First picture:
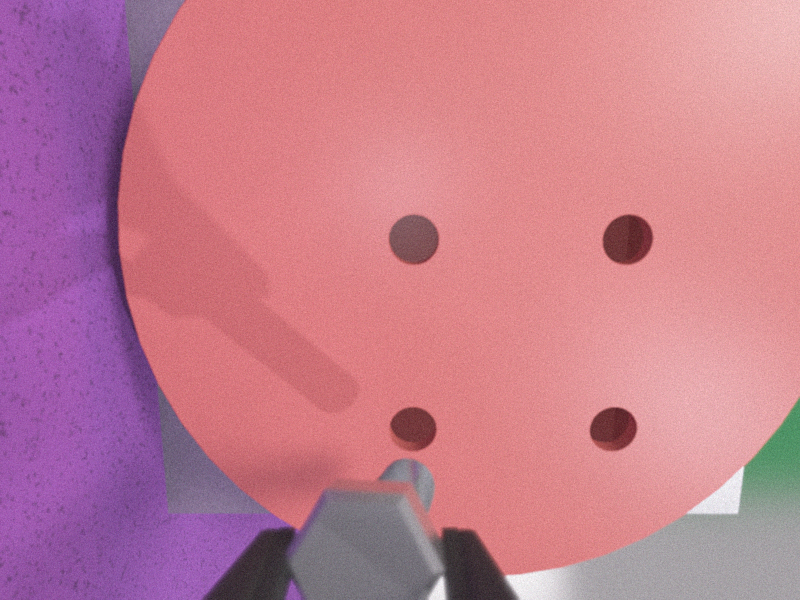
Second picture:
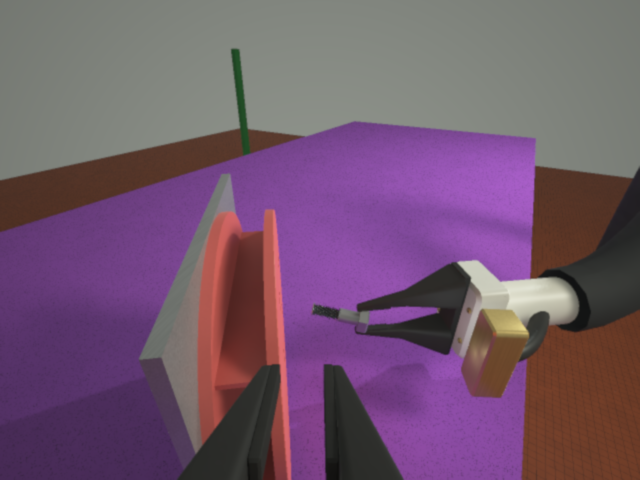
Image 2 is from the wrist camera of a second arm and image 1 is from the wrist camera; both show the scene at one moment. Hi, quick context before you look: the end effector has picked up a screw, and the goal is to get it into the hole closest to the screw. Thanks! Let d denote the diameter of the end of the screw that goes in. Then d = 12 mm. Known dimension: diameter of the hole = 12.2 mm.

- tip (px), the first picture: (408, 485)
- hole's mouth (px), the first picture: (412, 429)
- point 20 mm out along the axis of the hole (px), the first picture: (414, 466)
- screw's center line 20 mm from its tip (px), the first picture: (393, 510)
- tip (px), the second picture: (312, 308)
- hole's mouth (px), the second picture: (282, 311)
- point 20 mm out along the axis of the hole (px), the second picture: (305, 308)
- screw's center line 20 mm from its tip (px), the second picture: (335, 313)
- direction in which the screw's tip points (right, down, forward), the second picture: [-0.98, -0.20, 0.07]
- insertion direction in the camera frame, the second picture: [-0.99, 0.06, -0.12]
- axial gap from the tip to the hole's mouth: 26 mm
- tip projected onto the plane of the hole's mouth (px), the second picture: (282, 311)
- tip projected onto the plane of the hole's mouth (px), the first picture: (406, 433)
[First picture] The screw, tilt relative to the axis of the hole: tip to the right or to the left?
right
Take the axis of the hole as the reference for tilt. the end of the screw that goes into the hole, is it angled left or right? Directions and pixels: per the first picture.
right
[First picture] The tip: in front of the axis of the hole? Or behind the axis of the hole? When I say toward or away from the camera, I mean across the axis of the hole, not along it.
behind
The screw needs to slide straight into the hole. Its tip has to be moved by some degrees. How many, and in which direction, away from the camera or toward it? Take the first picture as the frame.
17 degrees, toward the camera.
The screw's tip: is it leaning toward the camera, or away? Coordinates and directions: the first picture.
away
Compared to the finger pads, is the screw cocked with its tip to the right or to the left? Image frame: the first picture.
right
